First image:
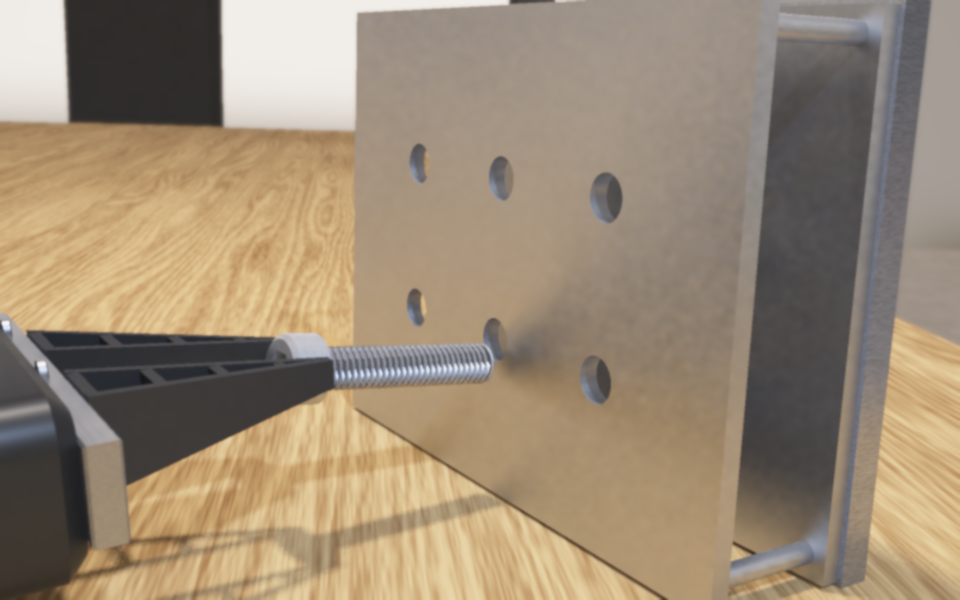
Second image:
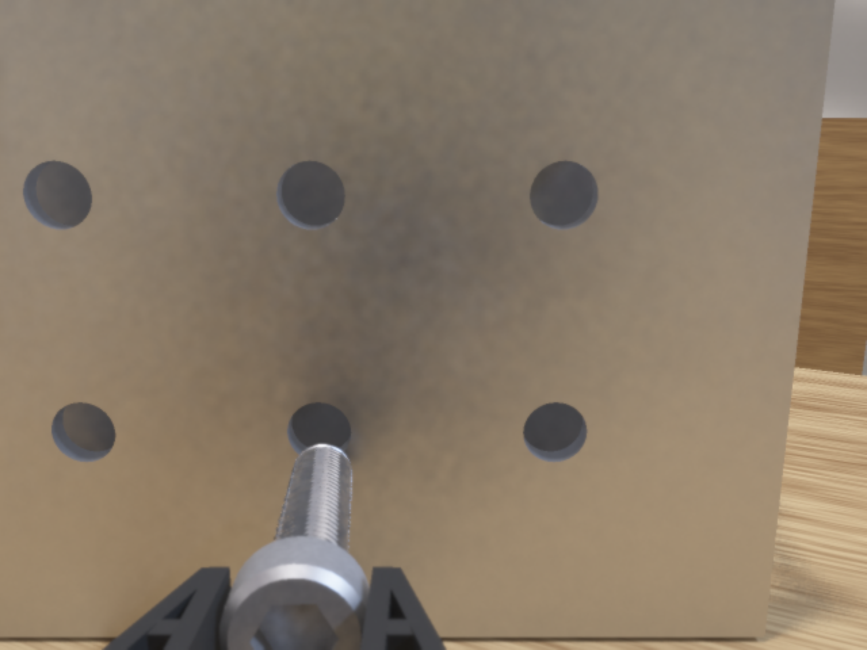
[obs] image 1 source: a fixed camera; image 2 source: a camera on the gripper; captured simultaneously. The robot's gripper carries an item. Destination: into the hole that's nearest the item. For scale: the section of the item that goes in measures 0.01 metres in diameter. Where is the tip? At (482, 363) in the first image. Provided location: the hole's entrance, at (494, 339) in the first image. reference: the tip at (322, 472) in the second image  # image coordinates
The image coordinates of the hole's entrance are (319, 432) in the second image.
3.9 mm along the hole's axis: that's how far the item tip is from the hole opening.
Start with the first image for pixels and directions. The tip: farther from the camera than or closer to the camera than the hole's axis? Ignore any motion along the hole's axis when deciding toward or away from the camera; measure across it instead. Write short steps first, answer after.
The first image: tip at (482, 363), hole at (494, 339)
The second image: tip at (322, 472), hole at (319, 432)
Let g be the gap along the axis, d the offset away from the first image's camera, and s the offset downward in the first image
s ≈ 5.4 mm
In the first image it looks 3.7 mm out along the axis: 0.84 g + 0.54 d - 0.01 s = 3.7
In the second image it looks 2.6 mm across the axis (right is positive): -0.8 d + 0.6 s = 2.6
Solving: g = 4.0 mm, d = 0.8 mm
=> farther

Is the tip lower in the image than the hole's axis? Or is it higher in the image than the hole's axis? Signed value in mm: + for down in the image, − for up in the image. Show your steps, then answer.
Tip at (482, 363), hole at (494, 339)
Gap along the axis ≈ 3.9 mm
Pushed straight in, it lands at (496, 361)
Its miss has a component of 22.1 px down in the image
Scale that way ≈ 4.08 px/mm
Offset = 22.1 / 4.08 = 5.4 mm
=> 5.4

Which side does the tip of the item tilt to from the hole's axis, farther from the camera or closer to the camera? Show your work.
If it were straight, the item would be seen about 58° from end-on
It's seen about 52° from end-on
Its rear end leans 58 - 52 = 6° closer to the camera, so its tip points farther from the camera
=> farther

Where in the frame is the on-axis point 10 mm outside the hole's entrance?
(460, 343)

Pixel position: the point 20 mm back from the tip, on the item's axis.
(414, 365)

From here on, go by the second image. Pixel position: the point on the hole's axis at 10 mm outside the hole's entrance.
(311, 456)

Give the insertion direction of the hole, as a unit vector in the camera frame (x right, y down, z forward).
[0.00, -0.25, 0.97]

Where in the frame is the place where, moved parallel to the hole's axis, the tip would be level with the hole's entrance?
(325, 462)

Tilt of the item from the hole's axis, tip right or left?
left

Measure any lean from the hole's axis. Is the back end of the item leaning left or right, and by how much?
Right, 2°
